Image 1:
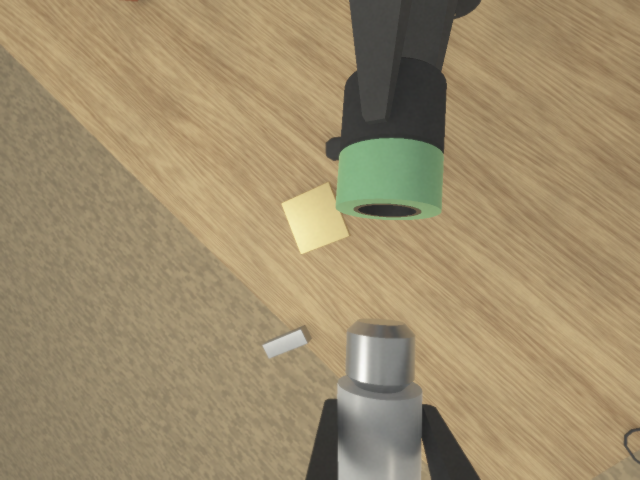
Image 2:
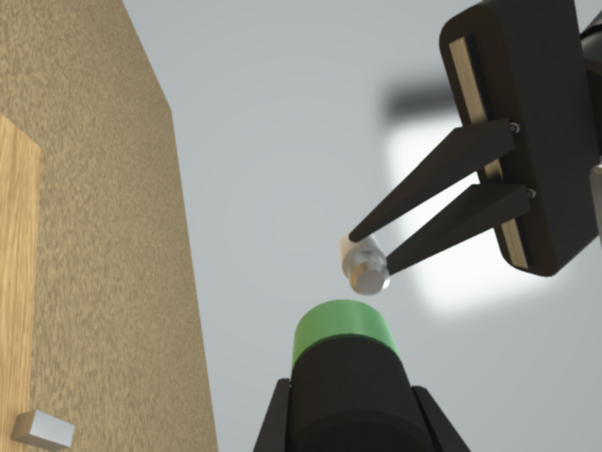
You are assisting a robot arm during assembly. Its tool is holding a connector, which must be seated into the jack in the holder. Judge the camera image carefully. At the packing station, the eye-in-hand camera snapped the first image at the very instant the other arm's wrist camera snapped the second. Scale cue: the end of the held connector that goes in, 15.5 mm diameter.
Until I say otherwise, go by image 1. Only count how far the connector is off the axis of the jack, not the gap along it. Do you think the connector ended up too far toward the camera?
Yes
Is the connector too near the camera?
Yes
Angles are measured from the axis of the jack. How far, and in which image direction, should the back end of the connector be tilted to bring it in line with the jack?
2° to the left
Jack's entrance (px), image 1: (386,210)
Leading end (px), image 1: (380,321)
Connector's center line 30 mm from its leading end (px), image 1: (376,460)
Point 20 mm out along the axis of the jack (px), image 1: (382,282)
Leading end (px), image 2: (370,282)
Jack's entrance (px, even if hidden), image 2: (342,341)
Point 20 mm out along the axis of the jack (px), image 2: (336,304)
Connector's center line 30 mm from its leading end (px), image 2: (358,249)
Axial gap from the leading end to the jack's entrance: 28.8 mm
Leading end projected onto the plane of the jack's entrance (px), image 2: (388,330)
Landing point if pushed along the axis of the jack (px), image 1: (388,199)
